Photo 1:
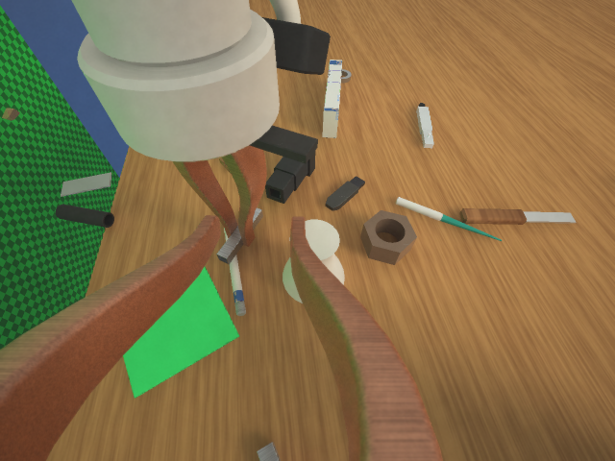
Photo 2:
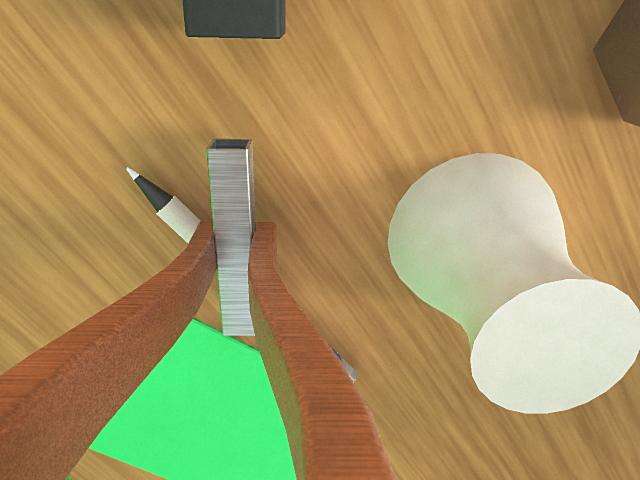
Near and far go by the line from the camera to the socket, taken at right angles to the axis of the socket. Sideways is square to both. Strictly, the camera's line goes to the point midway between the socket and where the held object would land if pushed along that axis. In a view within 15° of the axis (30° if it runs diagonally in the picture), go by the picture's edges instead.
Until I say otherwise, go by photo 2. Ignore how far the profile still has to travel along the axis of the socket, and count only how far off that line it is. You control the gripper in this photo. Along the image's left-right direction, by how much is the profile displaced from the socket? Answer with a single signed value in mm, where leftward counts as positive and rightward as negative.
+4 mm
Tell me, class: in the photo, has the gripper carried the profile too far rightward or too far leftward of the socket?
It has carried it too far leftward.
